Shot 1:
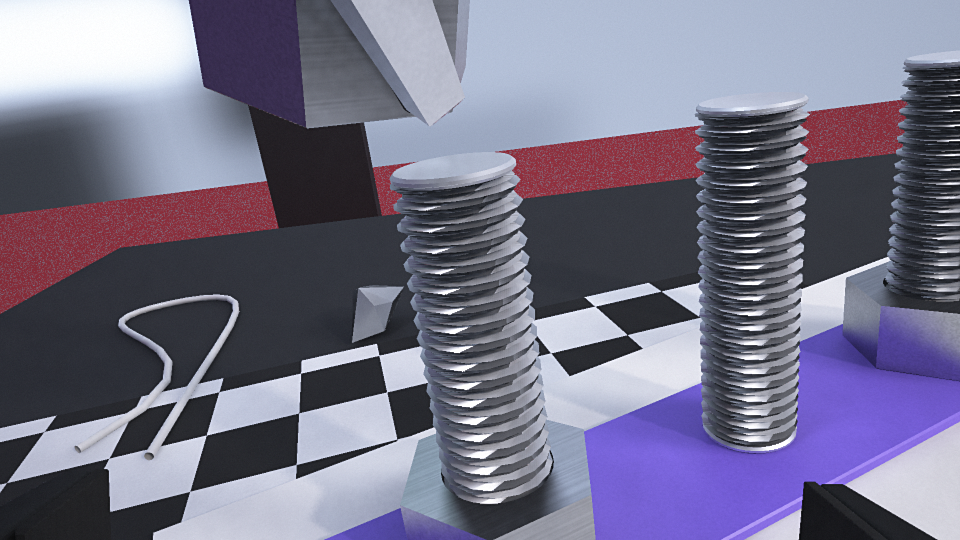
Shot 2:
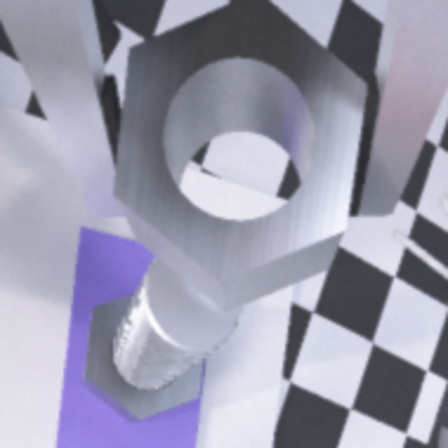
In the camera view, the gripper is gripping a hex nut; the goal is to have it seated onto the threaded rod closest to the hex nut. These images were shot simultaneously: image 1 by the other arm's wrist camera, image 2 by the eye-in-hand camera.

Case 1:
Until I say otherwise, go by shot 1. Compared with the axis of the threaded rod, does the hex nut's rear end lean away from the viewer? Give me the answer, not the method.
No

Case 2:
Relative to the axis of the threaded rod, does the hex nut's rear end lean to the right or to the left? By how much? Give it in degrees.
Right, 10°

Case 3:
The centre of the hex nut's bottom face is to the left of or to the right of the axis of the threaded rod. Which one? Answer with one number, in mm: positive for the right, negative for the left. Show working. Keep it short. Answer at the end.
Leading end at (345,77), threaded rod at (452,164)
Gap along the axis ≈ 17.6 mm
Pushed straight on, it lands at (365,180)
Its miss has a component of 88.0 px to the left
Scale that way ≈ 5.61 px/mm
Offset = 88.0 / 5.61 = 15.7 mm
Answer: -15.7

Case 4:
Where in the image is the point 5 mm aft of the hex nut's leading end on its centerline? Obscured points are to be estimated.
(344,47)

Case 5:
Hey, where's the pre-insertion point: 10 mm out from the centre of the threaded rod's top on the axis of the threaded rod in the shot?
(443,108)

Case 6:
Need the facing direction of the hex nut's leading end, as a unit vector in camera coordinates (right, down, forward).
[-0.08, 0.81, 0.58]

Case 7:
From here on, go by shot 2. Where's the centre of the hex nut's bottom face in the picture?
(241,197)

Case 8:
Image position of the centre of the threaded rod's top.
(194,298)

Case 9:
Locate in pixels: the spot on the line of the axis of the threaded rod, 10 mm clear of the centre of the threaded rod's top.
(206,284)

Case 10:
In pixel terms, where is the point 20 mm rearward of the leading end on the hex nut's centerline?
(239,141)

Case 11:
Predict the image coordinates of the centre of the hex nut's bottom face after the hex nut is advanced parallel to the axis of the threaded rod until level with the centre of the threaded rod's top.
(216,233)
